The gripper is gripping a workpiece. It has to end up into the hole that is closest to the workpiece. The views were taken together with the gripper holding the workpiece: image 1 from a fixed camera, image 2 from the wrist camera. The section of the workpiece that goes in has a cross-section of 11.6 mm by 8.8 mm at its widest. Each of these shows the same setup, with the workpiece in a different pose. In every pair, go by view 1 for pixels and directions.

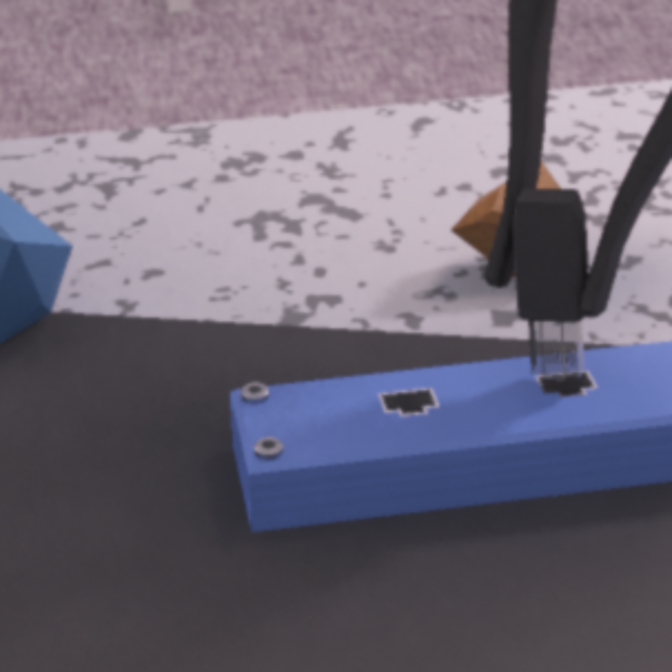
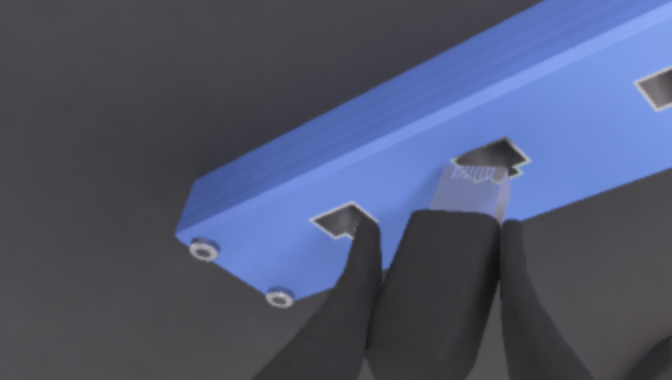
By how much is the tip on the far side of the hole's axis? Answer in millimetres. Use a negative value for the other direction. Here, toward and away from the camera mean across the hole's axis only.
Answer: -0.6
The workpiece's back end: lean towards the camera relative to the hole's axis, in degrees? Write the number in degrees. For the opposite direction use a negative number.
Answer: -9.6
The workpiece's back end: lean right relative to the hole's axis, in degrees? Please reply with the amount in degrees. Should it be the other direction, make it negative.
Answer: -4.4
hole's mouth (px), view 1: (566, 382)
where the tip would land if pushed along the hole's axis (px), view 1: (557, 383)

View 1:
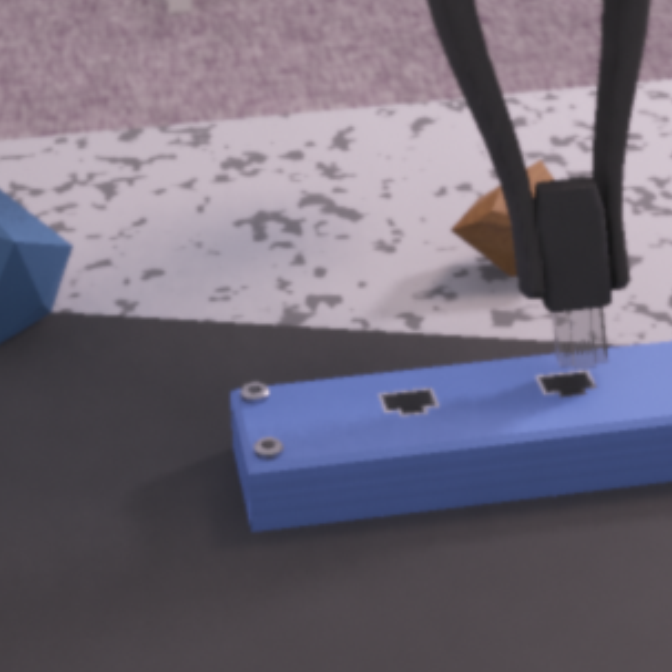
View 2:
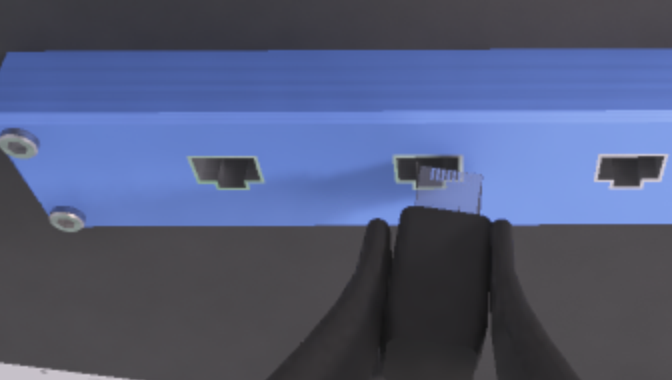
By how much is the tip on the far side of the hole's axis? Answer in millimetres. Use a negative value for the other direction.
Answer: 2.5
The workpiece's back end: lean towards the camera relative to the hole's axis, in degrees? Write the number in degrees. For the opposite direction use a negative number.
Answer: -11.9
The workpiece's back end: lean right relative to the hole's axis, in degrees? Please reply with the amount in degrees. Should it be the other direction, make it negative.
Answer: -6.9
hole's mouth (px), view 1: (566, 382)
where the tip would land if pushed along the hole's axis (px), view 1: (581, 377)

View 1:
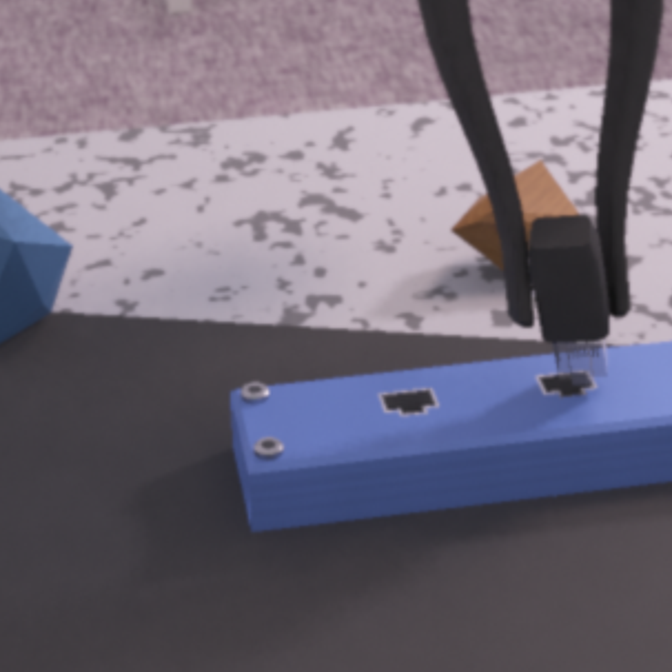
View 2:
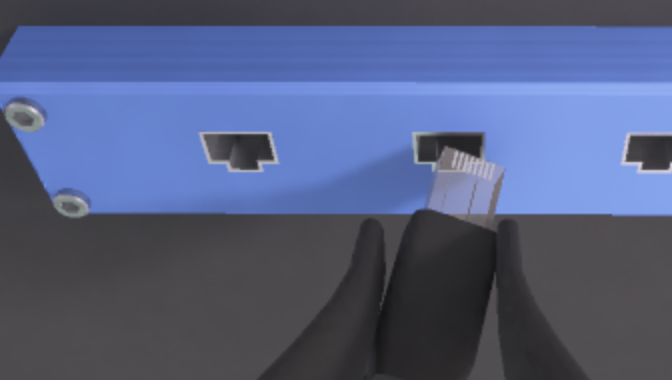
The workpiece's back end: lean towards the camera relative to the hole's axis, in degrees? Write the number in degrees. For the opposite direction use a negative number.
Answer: 13.5
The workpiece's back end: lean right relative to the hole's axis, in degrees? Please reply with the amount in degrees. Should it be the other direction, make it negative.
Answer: -8.1
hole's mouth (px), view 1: (566, 382)
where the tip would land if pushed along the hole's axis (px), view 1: (583, 381)

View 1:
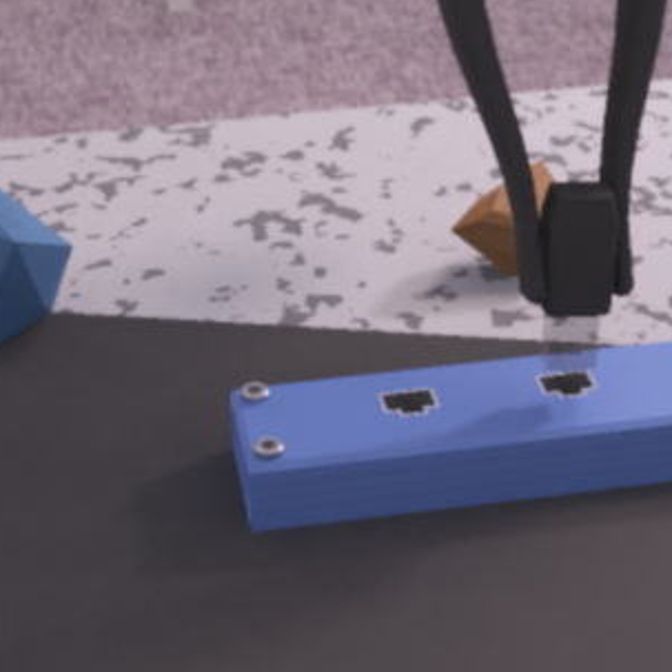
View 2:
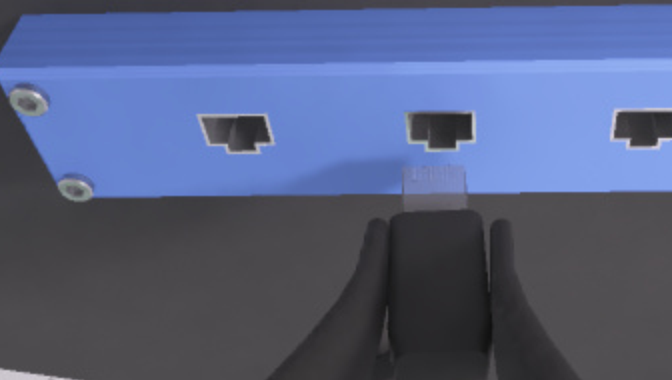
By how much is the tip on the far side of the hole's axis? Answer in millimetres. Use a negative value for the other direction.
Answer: -5.2
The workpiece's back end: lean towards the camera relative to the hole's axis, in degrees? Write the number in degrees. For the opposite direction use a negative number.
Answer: -5.5
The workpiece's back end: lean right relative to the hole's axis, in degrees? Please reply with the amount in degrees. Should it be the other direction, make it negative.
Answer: 2.3
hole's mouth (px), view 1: (566, 382)
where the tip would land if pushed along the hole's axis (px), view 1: (567, 394)
